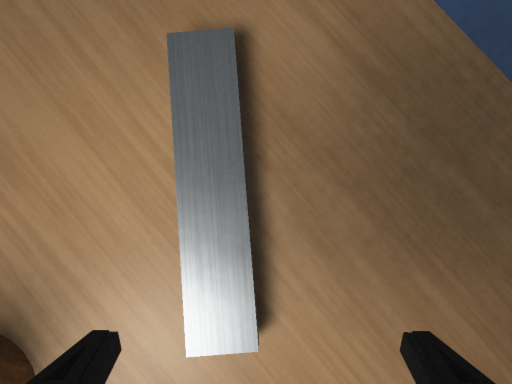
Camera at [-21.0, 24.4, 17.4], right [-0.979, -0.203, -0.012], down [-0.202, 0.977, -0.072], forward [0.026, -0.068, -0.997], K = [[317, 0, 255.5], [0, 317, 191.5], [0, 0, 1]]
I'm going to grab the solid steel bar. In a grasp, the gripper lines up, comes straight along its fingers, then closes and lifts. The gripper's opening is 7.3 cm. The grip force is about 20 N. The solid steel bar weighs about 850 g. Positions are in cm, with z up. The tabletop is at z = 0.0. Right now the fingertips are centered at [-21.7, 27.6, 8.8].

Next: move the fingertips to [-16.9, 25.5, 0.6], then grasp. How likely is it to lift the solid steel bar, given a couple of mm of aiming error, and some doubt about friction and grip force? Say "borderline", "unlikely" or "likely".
borderline

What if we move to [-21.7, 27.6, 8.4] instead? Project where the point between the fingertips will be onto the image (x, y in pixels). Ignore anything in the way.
[259, 333]

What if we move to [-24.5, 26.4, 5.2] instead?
[338, 285]

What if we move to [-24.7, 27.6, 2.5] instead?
[323, 299]

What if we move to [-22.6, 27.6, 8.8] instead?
[294, 347]

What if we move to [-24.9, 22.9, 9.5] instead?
[422, 187]

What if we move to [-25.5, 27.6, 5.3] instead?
[361, 324]

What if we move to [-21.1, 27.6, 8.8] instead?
[238, 337]
